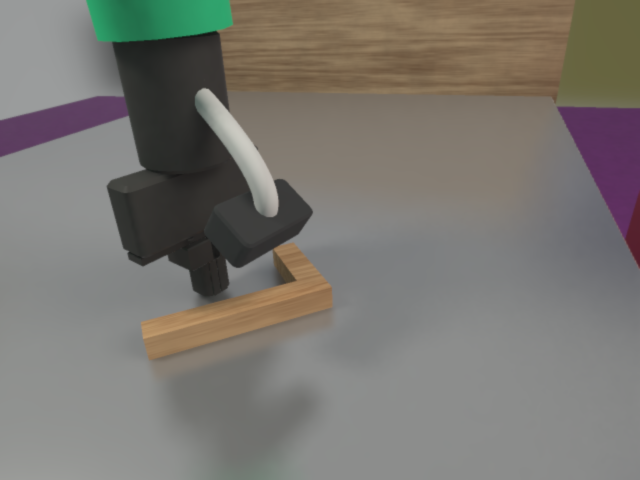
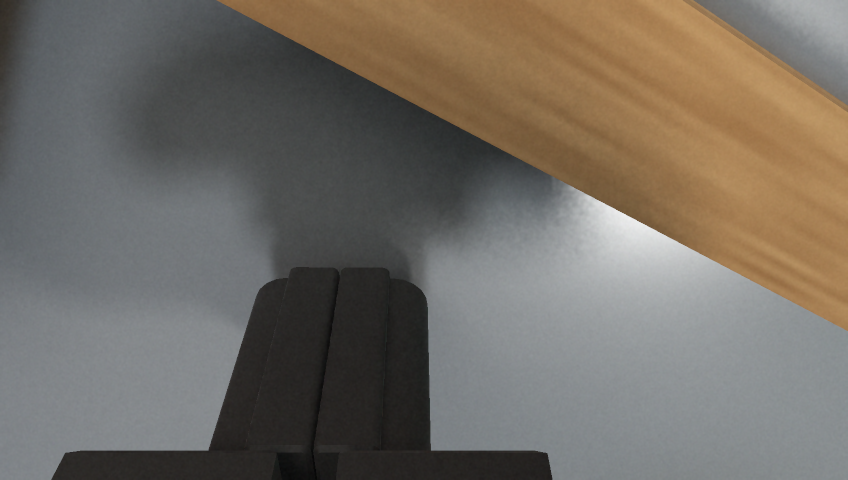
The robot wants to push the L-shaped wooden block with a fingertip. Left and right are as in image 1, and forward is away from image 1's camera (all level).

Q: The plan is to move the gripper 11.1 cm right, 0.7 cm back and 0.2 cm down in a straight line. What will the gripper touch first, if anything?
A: The L-shaped wooden block
